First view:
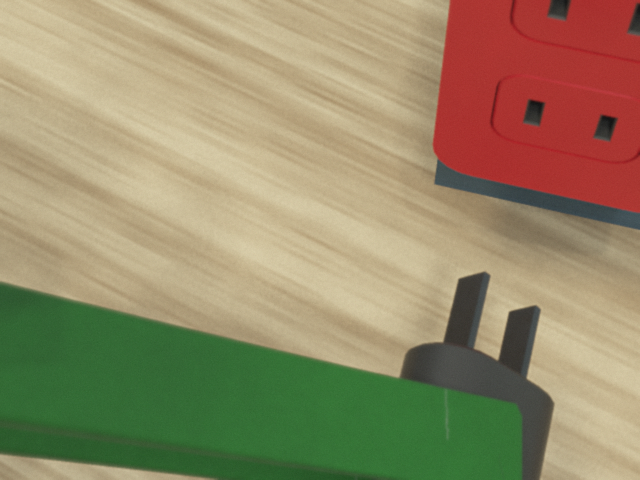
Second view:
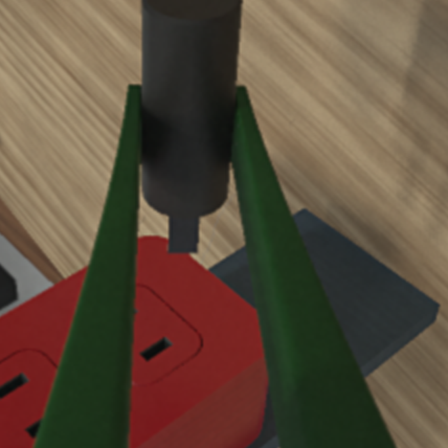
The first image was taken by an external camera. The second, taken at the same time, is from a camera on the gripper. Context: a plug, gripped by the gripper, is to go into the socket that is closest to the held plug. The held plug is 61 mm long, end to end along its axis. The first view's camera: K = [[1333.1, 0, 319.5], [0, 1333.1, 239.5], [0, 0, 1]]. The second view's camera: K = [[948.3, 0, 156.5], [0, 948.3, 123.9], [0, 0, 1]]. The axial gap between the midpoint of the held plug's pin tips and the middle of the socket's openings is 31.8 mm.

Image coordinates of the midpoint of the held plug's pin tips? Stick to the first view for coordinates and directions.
[500, 292]
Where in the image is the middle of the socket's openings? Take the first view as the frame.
[569, 120]
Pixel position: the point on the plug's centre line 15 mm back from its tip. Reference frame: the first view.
[482, 371]
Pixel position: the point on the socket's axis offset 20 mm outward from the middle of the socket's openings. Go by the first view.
[548, 217]
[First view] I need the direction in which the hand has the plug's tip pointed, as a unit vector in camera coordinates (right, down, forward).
[0.26, -0.86, 0.44]
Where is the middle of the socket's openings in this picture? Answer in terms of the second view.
[138, 332]
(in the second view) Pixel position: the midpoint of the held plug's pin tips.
[182, 230]
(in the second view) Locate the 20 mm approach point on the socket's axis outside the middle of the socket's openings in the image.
[138, 273]
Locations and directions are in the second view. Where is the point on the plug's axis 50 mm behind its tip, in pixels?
[189, 33]
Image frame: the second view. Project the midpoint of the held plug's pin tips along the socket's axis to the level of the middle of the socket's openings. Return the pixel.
[178, 328]
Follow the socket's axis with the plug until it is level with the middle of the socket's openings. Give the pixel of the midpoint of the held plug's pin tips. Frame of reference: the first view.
[534, 138]
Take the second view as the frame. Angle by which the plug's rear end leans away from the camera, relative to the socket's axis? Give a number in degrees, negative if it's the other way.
0
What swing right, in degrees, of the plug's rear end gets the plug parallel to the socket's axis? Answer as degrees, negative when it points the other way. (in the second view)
0
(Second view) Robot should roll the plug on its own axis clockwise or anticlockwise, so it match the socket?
anticlockwise
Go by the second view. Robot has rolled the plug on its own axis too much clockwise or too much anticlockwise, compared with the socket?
clockwise
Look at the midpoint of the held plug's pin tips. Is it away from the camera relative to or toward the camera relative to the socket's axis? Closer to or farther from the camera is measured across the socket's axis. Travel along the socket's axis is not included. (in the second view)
away
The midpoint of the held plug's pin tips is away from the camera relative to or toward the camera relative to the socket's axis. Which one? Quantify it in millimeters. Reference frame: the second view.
away, 1 mm
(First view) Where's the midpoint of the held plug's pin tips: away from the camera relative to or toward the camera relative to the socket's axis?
away
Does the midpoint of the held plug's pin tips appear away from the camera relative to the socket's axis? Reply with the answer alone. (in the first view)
yes
